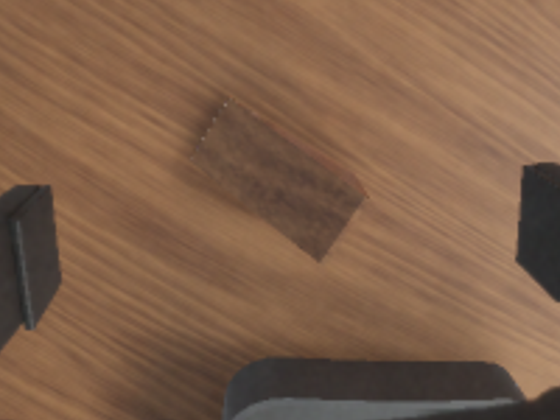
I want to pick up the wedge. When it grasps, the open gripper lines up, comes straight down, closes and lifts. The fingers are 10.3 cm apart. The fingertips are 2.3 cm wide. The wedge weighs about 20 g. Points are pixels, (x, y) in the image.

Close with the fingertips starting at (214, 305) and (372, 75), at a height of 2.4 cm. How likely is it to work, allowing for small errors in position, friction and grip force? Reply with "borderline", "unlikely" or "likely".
likely
